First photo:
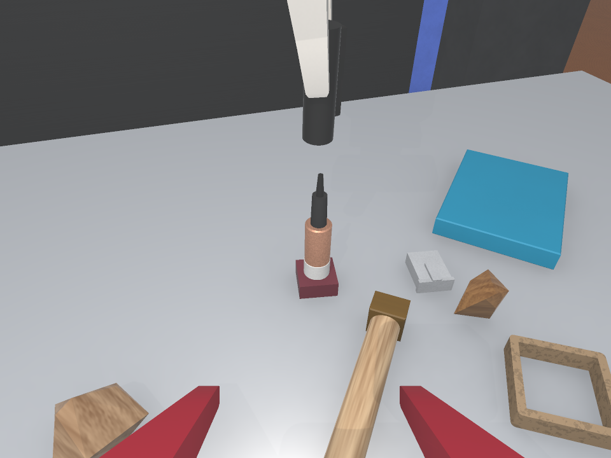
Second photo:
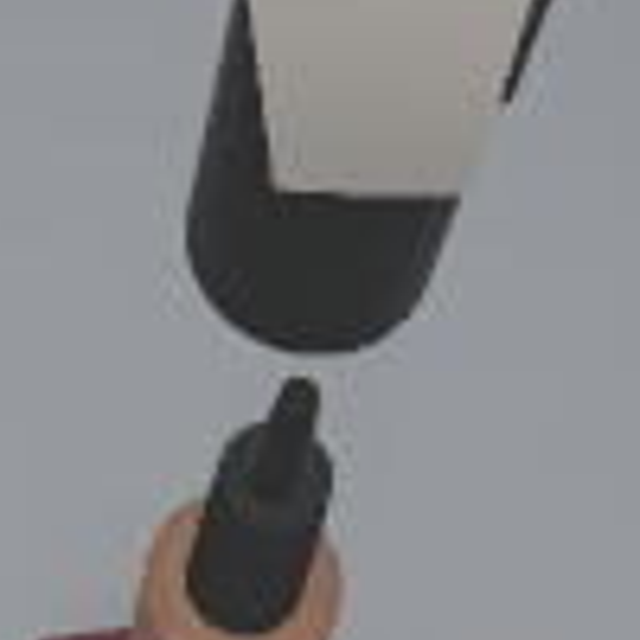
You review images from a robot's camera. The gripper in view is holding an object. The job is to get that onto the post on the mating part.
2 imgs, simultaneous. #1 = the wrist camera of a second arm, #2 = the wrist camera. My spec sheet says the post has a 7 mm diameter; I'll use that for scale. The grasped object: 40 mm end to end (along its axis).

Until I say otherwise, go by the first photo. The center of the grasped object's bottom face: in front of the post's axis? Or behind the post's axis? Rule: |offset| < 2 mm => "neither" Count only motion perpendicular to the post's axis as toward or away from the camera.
neither
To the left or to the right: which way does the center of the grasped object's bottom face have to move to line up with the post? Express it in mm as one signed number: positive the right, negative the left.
+1.7
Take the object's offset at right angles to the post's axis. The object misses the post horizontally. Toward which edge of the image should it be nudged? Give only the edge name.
right
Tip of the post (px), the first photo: [320, 174]
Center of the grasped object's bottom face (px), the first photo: [317, 138]
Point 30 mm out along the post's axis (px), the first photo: [323, 102]
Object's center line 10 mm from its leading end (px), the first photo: [318, 113]
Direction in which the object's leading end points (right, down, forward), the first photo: [-0.03, 0.77, 0.64]
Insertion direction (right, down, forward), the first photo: [-0.01, 0.77, 0.64]
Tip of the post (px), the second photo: [300, 395]
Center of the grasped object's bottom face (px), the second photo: [308, 243]
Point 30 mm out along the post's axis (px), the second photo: [395, 79]
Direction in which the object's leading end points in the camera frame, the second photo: [-0.13, 0.23, 0.96]
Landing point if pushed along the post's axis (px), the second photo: [266, 394]
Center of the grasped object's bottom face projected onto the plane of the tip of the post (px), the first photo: [316, 174]
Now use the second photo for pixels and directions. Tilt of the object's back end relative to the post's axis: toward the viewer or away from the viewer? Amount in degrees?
0°
